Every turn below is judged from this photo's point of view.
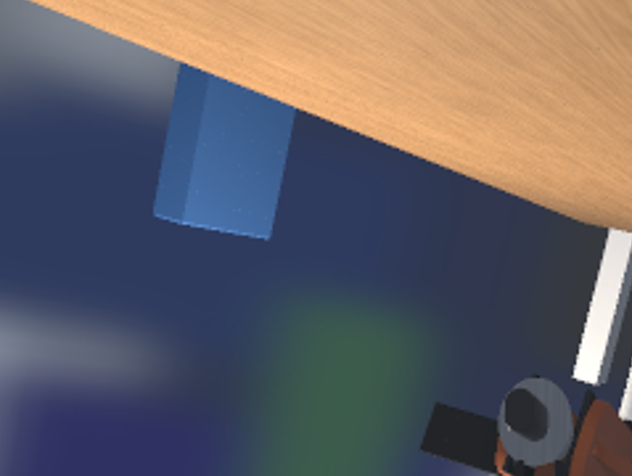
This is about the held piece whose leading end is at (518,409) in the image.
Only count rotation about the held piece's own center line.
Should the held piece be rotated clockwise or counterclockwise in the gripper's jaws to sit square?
Clockwise
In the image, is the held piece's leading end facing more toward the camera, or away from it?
Toward
